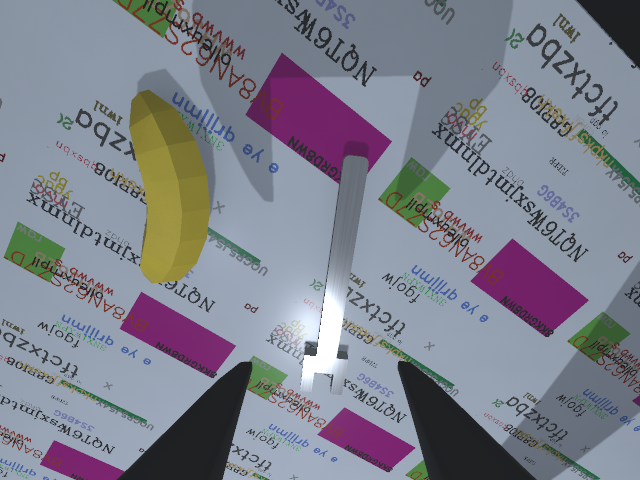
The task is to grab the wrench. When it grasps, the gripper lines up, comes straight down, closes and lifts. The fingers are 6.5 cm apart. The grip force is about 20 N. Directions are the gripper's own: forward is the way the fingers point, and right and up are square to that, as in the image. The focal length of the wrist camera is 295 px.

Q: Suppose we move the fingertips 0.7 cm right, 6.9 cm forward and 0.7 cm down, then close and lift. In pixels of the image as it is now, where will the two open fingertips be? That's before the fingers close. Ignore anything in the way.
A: [287, 299] and [383, 298]

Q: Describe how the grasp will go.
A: It's held firmly, and lifts cleanly.

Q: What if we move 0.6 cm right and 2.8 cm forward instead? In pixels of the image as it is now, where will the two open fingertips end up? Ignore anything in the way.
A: [276, 327] and [397, 326]

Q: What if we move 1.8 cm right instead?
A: [291, 365] and [437, 365]

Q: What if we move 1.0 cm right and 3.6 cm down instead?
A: [279, 425] and [412, 425]

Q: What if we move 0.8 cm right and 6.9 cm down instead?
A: [278, 471] and [402, 472]

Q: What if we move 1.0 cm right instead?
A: [274, 365] and [420, 365]

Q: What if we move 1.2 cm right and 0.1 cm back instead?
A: [278, 367] and [424, 366]
